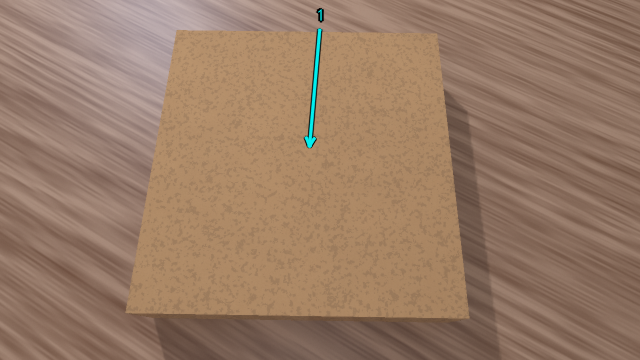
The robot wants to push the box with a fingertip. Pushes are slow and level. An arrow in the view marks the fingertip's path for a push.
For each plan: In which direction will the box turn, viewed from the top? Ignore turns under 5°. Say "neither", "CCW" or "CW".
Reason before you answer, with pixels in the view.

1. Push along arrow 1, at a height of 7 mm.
Center of mass: (303, 167)
Path: (319, 29) to (309, 146)
Looking along the push, its line passes 2 mm left of the center of mass.
That leaves almost no lever to turn it.
Answer: neither
